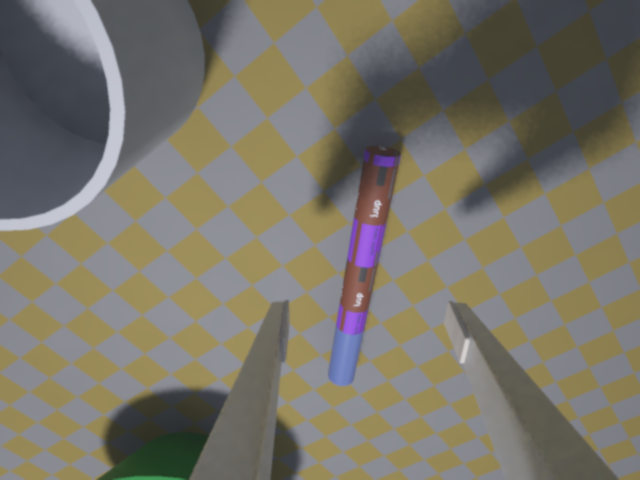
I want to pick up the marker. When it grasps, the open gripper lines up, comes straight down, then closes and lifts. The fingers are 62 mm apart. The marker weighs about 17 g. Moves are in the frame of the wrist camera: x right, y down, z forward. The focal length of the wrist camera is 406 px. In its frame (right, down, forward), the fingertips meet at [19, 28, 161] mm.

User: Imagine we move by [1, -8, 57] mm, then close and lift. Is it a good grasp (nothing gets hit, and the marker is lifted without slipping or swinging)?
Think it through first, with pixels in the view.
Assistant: Open fingertips: [300, 277] and [415, 277]
Their height above the table: 4 mm
Way in: clear.
The fingers overlap it by 12 mm from their tips.
Width at the pads: 16 mm
Once gripped, the pads press on it about 5° from head-on.
Weight: about 17 g
Center of mass: [358, 281], 0 mm horizontally from the middle of where it's gripped
The pads can hold that.
Answer: Yes

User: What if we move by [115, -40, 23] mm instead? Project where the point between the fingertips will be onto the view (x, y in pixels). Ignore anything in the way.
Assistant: [614, 213]

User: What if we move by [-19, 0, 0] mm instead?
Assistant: [320, 311]
